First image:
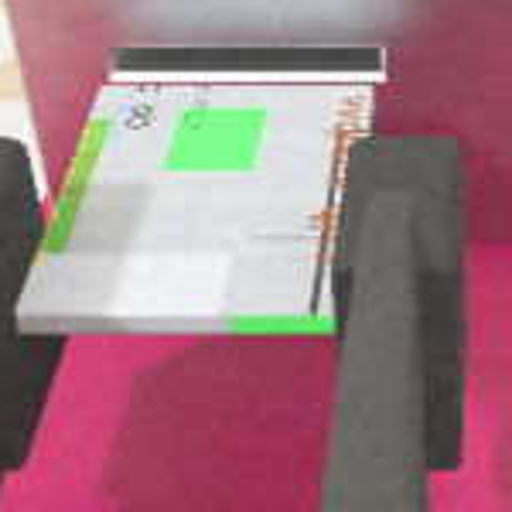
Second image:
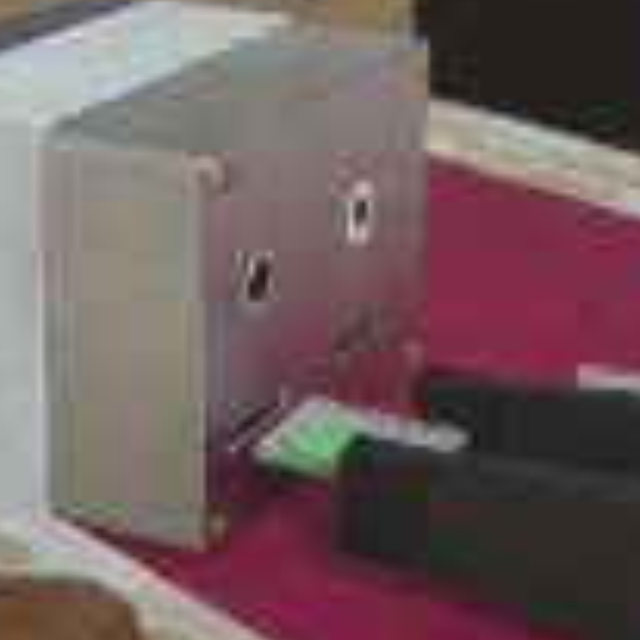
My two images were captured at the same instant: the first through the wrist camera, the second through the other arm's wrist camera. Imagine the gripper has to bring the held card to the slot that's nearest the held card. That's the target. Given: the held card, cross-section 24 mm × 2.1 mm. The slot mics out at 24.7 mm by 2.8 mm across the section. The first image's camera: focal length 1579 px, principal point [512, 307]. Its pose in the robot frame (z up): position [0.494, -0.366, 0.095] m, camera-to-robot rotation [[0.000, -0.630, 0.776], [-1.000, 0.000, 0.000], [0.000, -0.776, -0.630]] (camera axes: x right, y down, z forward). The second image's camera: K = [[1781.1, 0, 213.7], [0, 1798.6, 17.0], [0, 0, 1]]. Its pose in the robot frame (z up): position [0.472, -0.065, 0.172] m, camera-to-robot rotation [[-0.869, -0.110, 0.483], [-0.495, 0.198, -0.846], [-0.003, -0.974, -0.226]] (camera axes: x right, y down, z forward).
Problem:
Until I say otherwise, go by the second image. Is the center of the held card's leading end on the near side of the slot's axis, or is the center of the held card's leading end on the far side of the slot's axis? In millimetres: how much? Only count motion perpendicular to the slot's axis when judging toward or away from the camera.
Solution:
Far side, 0.1 mm

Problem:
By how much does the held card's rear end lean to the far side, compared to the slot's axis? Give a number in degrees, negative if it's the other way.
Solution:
0
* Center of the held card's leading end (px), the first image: [238, 95]
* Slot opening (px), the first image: [246, 63]
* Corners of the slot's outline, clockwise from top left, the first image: [108, 49], [380, 49], [381, 76], [113, 76]
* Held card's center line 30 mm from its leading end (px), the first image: [184, 307]
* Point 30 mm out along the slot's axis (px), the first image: [194, 262]
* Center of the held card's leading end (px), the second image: [283, 425]
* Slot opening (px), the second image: [259, 418]
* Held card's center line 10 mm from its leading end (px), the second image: [330, 437]
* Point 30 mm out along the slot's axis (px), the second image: [404, 454]
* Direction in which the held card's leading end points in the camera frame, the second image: [-0.87, -0.11, 0.48]
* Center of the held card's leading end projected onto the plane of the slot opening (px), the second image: [259, 419]
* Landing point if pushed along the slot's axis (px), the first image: [246, 65]
